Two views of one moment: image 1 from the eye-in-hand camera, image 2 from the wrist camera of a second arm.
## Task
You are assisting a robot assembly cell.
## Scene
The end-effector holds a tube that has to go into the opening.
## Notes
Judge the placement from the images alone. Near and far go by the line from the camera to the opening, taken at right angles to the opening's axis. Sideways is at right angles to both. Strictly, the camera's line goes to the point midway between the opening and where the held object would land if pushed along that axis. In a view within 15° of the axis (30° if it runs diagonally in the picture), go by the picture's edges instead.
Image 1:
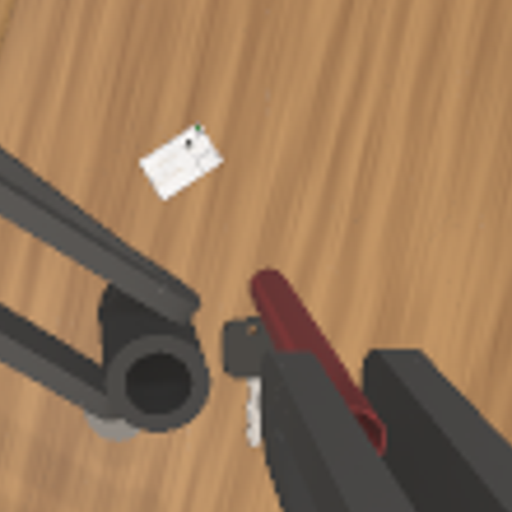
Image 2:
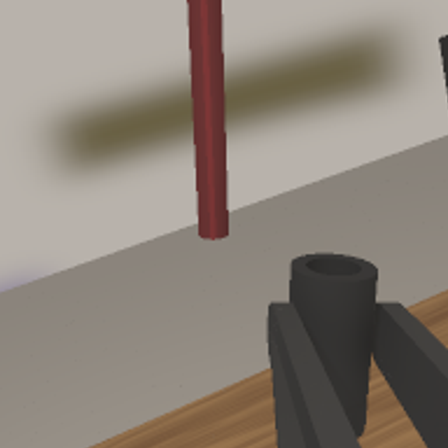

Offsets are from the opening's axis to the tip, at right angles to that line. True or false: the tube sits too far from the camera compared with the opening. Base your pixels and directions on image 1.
False
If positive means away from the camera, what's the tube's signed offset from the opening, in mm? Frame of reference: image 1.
-13 mm
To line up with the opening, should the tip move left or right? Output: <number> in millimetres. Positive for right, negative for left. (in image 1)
-25
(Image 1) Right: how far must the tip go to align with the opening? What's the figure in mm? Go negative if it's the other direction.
-25
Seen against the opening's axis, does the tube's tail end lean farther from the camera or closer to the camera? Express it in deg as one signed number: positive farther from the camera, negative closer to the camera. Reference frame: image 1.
-7
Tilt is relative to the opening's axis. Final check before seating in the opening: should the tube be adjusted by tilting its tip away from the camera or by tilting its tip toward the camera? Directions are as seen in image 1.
It should be adjusted by tilting its tip 7° toward the camera.
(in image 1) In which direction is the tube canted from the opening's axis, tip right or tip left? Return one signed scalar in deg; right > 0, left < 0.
1
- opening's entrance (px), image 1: x=158, y=384
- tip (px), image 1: x=268, y=288
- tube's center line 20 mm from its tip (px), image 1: x=284, y=316
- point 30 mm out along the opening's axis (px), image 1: x=174, y=459
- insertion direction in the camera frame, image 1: [0.01, -0.23, 0.97]
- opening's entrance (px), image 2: x=333, y=266
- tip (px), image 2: x=213, y=233
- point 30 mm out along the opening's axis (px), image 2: x=341, y=137
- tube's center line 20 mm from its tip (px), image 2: x=210, y=152
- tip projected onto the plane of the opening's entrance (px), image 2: x=213, y=261
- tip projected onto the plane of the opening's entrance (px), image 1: x=261, y=276
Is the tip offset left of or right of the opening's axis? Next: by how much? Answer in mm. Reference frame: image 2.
28 mm left
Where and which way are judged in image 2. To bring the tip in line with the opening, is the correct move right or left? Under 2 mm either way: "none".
right
